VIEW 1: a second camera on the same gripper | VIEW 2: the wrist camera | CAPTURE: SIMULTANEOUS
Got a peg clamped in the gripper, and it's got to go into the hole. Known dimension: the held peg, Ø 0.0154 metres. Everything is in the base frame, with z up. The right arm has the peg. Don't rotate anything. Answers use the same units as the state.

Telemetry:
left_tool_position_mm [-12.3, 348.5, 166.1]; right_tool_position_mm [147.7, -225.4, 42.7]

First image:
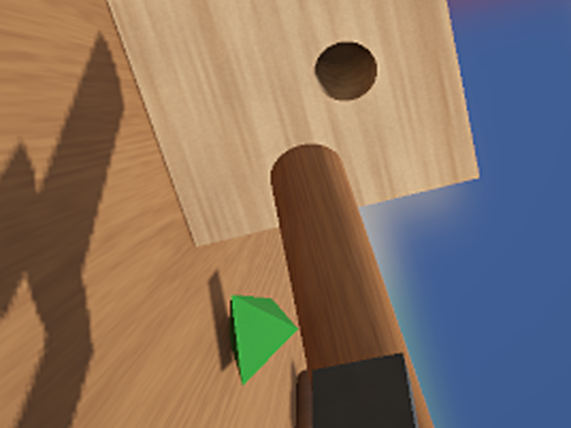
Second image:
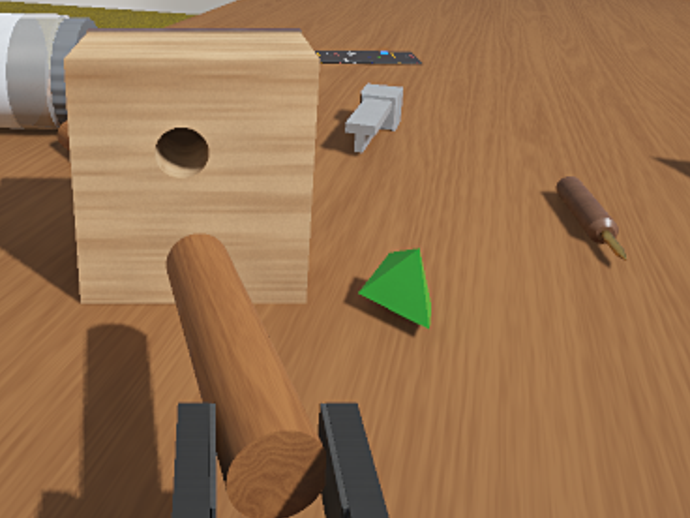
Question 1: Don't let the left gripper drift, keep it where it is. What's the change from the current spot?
[0.0, 0.0, 0.0]
